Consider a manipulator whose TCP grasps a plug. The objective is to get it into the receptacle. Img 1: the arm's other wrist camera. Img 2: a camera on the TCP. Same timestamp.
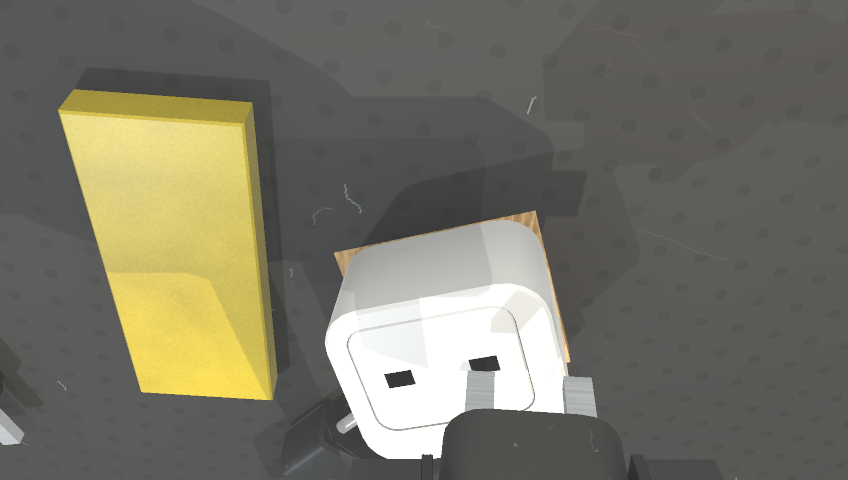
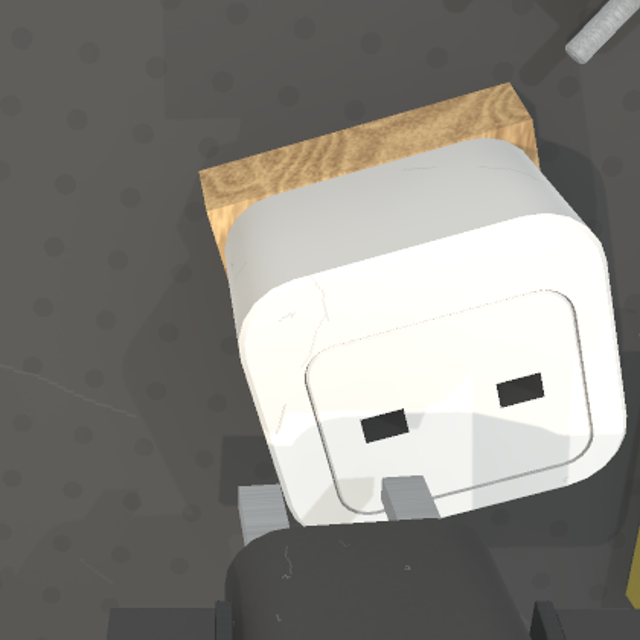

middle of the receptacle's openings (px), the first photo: (441, 372)
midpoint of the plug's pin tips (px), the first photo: (528, 379)
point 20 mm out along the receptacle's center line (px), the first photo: (436, 429)
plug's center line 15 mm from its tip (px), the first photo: (530, 426)
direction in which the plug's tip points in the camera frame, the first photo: [0.11, -0.52, 0.85]
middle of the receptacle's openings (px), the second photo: (452, 408)
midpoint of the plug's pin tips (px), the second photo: (330, 489)
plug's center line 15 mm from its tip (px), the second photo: (349, 554)
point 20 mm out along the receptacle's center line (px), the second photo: (487, 487)
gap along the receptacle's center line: 10 mm
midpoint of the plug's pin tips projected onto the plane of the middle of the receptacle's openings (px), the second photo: (320, 451)
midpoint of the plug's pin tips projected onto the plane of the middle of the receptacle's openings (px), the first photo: (526, 352)
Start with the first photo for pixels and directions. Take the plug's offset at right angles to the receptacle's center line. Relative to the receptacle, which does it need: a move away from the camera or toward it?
away
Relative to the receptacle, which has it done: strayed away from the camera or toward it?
toward
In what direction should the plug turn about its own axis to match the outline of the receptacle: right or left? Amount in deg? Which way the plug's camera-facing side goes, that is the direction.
left, 15.1°
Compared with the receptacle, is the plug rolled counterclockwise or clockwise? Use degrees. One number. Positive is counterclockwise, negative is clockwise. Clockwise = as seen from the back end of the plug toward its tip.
-15.1
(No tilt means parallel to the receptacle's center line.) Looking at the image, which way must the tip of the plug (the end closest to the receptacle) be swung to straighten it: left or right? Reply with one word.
left
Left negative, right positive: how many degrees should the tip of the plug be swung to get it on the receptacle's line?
-1.5°
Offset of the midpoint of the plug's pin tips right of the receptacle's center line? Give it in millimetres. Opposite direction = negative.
+21
